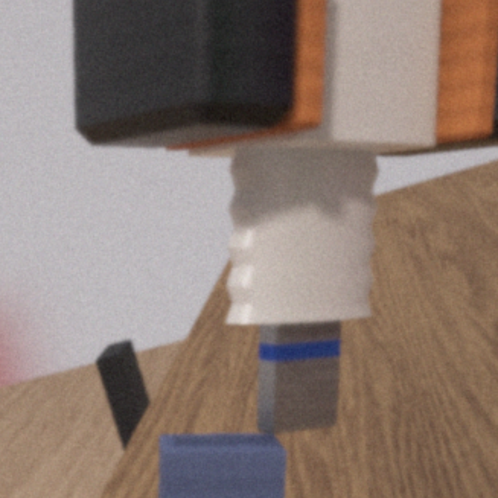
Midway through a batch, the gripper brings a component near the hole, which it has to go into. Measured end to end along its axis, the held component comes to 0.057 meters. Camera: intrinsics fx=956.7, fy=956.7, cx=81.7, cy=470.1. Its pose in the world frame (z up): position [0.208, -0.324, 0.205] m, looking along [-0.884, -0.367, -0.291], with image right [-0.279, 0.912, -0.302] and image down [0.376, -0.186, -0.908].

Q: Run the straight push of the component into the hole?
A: Not yet. Tilt the component's tail end 3 degrees toward the viewer, pivoting on its leading end. Turn it 29 degrees clockwise, as seen from its tail end. Move the component 8.3 mm to the left and 1.8 mm toward the viewer. Then push it straight in.

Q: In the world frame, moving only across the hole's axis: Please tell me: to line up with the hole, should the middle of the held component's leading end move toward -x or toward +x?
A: +x

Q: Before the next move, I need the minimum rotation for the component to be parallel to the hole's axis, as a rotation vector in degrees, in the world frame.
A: [-1, 3, -1]

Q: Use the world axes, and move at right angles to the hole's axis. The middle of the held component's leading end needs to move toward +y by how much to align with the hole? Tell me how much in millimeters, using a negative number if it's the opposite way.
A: -7.7

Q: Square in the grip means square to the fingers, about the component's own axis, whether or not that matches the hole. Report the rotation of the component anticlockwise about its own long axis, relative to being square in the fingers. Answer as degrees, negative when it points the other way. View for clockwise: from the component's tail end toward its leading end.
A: 0

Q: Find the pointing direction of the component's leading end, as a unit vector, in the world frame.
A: [0.16, -0.25, -0.96]

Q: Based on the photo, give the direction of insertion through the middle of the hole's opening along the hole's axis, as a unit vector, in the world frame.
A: [0.10, -0.27, -0.96]
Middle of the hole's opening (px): (221, 440)
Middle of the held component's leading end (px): (297, 428)
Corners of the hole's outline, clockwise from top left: (173, 436), (264, 435), (271, 444), (176, 445)
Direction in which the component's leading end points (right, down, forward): [0.02, 0.97, 0.23]
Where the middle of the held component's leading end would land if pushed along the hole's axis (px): (296, 439)
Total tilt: 3 degrees
